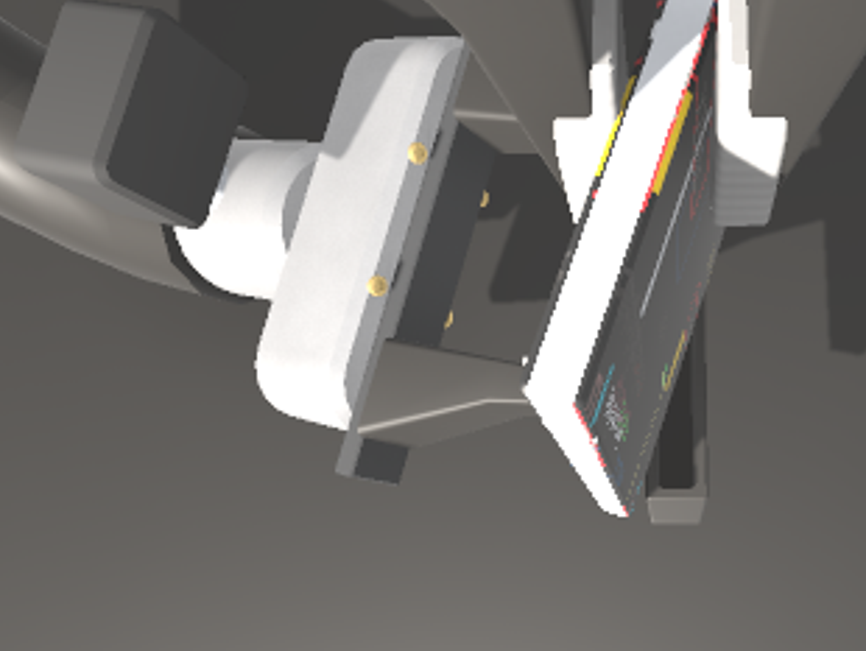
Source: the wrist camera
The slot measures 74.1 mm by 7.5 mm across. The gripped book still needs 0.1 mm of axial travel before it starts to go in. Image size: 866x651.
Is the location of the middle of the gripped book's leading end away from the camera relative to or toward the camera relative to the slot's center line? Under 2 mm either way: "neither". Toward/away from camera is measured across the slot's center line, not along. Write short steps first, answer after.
Leading end at (674, 334), slot at (675, 301)
Gap along the axis ≈ 0.1 mm
Pushed straight in, it lands at (674, 335)
Its miss has a component of 34.1 px toward the camera
Scale that way ≈ 4.86 px/mm
Offset = 34.1 / 4.86 = 7.0 mm
=> toward

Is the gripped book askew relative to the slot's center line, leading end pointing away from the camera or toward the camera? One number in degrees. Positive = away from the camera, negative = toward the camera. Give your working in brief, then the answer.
If it were straight, the gripped book would be seen about 20° from end-on
It's seen about 20° from end-on
Its rear end leans 20 - 20 = 0°
=> 0

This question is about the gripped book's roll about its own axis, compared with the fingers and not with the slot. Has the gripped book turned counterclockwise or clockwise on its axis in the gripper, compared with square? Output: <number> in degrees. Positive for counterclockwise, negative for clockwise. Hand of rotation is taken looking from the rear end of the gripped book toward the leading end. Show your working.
Across its leading end, its midline runs from (661, 331) to (686, 338)
Square in the fingers, that would run from (661, 334) to (687, 334)
So it's rolled about 18° clockwise
=> -18

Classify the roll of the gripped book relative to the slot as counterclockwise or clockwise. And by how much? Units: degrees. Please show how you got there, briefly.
Across its leading end, its midline runs from (661, 331) to (686, 338)
Matched to the slot, that would run from (661, 334) to (687, 334)
So it's rolled about 18° clockwise
=> clockwise, 18°
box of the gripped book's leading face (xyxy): [602, 169, 738, 516]
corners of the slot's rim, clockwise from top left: (655, 131), (692, 130), (697, 488), (656, 488)
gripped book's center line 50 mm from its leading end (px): (673, 207)
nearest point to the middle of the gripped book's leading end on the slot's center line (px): (675, 300)
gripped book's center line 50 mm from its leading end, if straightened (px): (673, 207)
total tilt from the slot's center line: 0°
